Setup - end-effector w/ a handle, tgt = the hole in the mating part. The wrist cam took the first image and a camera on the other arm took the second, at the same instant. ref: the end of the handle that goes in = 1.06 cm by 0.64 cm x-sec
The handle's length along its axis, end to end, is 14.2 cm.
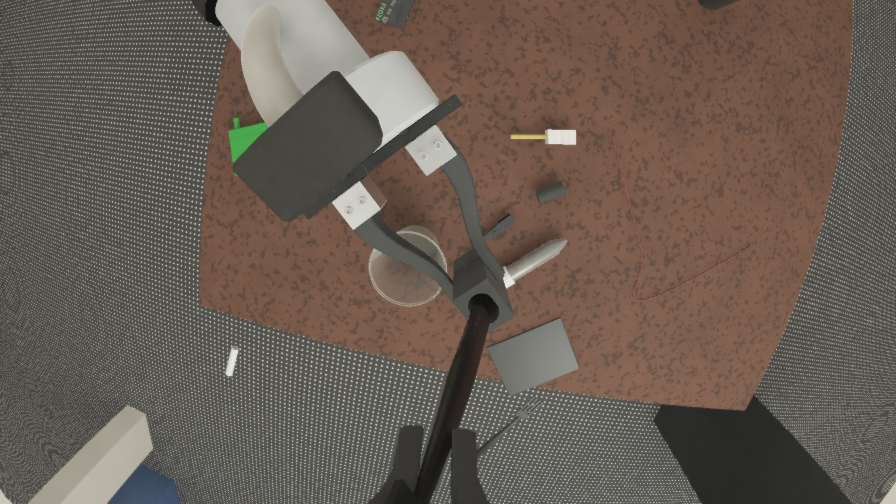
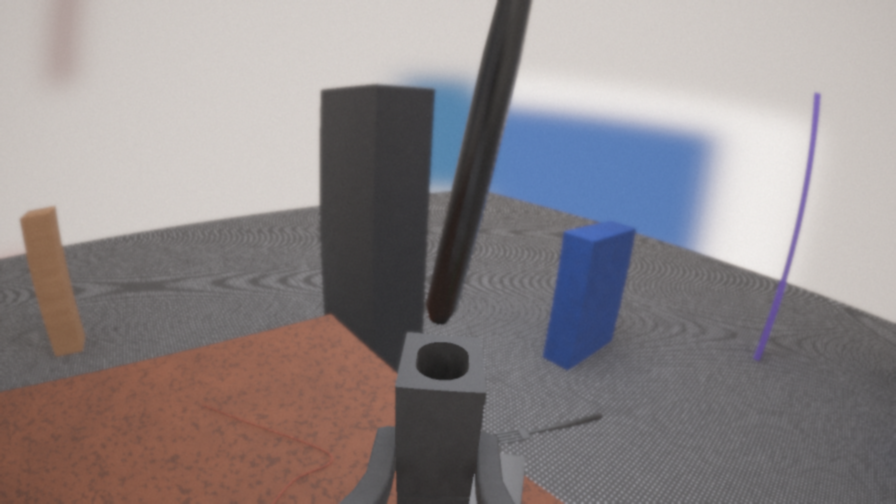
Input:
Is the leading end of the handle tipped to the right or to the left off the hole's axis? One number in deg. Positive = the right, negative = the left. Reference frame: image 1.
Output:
10.1
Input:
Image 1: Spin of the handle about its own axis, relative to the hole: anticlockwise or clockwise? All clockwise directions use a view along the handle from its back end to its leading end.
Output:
clockwise
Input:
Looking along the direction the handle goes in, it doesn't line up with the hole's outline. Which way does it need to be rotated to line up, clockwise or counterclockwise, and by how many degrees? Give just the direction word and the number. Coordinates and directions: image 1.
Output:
counterclockwise 10.7
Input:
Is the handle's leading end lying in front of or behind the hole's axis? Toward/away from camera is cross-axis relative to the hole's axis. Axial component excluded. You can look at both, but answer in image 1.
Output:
in front
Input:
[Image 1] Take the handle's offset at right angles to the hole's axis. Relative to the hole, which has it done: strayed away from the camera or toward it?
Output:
toward
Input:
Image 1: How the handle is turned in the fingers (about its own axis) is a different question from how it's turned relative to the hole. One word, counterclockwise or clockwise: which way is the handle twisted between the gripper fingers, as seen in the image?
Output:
counterclockwise
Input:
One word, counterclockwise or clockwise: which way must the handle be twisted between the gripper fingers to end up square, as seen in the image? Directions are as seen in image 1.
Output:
clockwise
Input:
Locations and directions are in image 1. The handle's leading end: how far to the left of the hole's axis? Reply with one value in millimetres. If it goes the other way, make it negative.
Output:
1
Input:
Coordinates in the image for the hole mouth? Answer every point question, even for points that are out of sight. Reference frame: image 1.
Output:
[483, 309]
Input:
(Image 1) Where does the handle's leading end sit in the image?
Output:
[481, 312]
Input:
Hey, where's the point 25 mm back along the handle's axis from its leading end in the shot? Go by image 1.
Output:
[473, 339]
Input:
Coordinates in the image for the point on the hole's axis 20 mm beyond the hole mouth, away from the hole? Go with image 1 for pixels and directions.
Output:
[486, 328]
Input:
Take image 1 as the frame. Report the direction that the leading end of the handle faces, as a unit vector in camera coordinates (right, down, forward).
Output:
[0.21, -0.28, 0.94]
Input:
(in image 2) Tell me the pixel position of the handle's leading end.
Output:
[439, 316]
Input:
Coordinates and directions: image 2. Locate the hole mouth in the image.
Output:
[442, 359]
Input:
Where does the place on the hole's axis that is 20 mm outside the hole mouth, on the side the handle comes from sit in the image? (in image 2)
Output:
[448, 281]
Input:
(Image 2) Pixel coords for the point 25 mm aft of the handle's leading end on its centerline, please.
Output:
[467, 203]
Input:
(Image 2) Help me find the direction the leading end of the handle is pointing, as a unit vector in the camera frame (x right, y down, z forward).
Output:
[-0.21, 0.90, 0.39]
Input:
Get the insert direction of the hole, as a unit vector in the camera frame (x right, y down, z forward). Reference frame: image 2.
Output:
[-0.06, 0.95, 0.31]
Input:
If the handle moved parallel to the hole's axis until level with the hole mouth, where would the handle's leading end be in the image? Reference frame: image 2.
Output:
[436, 371]
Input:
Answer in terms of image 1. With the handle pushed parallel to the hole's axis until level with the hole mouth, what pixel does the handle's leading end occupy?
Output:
[480, 299]
